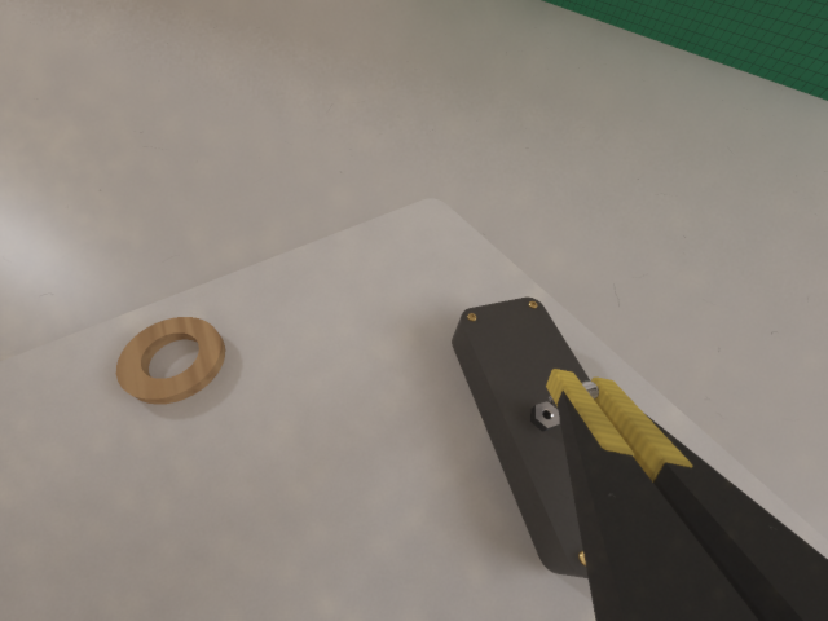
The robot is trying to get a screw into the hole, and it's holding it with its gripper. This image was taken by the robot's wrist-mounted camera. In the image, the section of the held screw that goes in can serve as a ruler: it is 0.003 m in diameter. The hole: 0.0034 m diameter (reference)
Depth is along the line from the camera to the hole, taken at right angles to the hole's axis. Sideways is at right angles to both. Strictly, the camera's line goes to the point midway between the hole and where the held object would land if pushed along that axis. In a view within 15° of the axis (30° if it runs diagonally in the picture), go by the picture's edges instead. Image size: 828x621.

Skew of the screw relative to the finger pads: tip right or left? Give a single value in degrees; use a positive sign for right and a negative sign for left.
0.5
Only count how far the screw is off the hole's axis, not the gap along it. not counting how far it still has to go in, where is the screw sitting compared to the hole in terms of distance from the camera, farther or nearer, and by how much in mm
farther, 2.7 mm
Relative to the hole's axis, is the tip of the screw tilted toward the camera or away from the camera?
away
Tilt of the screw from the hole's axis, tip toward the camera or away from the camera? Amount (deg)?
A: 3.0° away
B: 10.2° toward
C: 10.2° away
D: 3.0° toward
C
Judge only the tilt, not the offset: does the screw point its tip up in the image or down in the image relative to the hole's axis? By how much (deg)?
up, 10.0°
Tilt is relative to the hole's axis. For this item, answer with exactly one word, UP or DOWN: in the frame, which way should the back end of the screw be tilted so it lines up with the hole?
UP
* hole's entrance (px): (547, 414)
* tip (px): (552, 399)
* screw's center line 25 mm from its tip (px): (588, 390)
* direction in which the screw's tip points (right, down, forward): [-0.05, 0.36, 0.93]
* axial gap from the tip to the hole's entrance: 4.8 mm
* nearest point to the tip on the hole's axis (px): (553, 410)
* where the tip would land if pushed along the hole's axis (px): (546, 404)
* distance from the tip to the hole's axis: 4.0 mm
